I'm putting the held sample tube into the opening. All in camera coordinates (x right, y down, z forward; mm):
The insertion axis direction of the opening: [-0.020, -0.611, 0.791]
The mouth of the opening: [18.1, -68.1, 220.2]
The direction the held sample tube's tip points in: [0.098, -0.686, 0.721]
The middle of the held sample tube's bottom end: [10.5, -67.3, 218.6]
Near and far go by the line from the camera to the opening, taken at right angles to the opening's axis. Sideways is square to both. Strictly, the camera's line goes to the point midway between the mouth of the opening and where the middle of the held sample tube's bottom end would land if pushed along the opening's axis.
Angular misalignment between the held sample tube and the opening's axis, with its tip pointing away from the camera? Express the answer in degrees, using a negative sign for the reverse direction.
-4.3

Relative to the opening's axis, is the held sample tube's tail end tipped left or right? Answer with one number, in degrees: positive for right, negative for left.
-7.9

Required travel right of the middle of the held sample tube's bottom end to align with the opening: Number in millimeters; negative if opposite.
+7.4
